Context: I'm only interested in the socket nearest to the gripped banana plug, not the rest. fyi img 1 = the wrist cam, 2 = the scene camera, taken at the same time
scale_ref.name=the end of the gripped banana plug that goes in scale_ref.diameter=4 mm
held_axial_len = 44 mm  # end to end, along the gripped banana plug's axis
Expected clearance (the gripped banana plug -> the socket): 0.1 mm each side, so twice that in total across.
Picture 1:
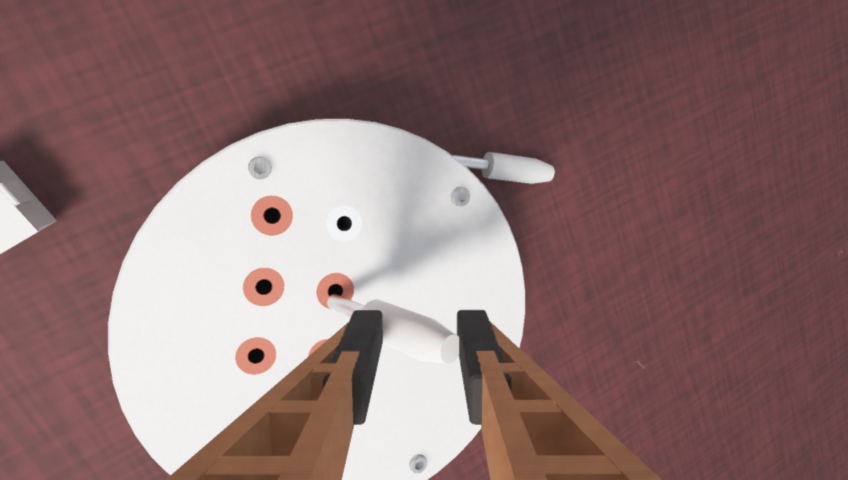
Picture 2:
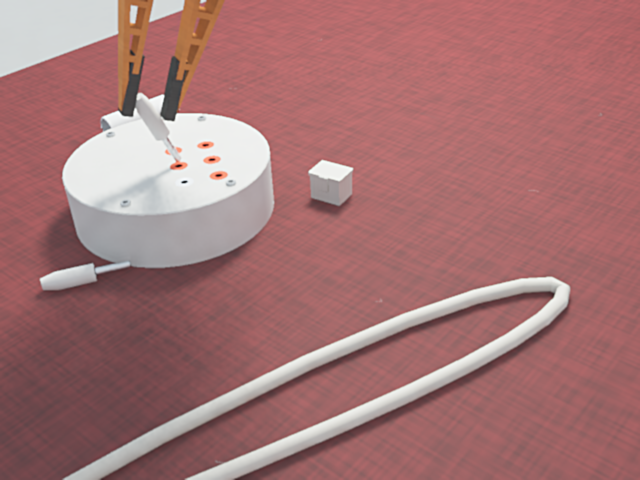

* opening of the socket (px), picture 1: [335, 291]
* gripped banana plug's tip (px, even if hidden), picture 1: [332, 301]
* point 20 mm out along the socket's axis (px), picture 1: [352, 313]
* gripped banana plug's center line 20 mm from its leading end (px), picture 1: [379, 320]
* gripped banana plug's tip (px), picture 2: [179, 160]
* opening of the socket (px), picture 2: [178, 165]
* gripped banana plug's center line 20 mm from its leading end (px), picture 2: [160, 132]
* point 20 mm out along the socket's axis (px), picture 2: [173, 132]
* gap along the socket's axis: 2.2 mm
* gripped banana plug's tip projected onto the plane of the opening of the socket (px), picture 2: [179, 163]
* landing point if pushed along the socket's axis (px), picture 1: [331, 299]

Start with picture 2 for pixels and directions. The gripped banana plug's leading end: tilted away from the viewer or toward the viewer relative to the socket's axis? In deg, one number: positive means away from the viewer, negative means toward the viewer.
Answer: 6

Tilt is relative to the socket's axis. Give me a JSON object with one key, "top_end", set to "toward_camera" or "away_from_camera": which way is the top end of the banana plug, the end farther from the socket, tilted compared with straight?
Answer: {"top_end": "toward_camera"}

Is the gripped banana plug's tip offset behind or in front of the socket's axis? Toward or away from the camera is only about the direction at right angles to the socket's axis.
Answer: behind

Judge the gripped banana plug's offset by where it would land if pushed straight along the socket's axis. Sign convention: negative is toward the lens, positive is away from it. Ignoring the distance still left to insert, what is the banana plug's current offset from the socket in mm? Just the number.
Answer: 2.3
